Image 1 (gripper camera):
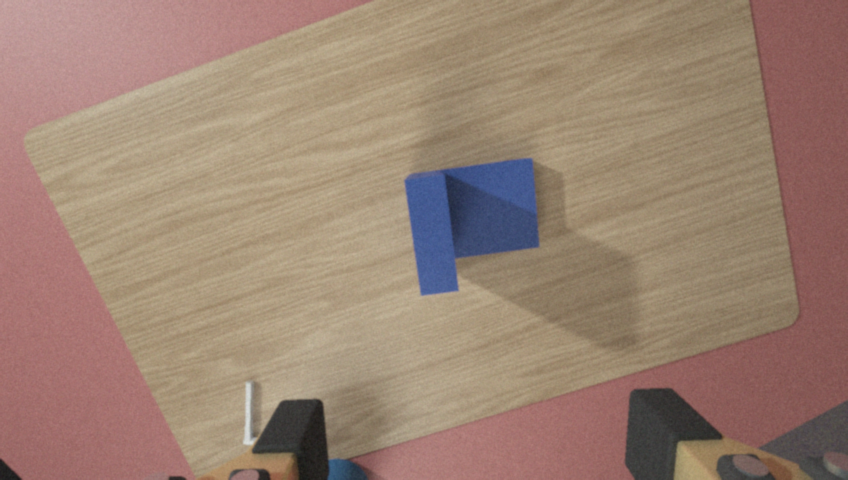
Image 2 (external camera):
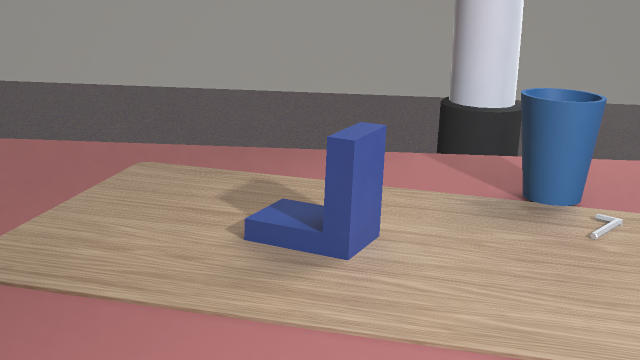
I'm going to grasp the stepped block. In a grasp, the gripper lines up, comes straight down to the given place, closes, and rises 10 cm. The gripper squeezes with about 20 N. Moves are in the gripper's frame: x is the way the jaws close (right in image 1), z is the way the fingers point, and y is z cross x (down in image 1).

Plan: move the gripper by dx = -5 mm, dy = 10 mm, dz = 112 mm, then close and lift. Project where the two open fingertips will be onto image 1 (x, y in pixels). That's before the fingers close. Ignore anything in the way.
[370, 305] and [506, 301]

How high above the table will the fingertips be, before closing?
57 mm

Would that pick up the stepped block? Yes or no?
No
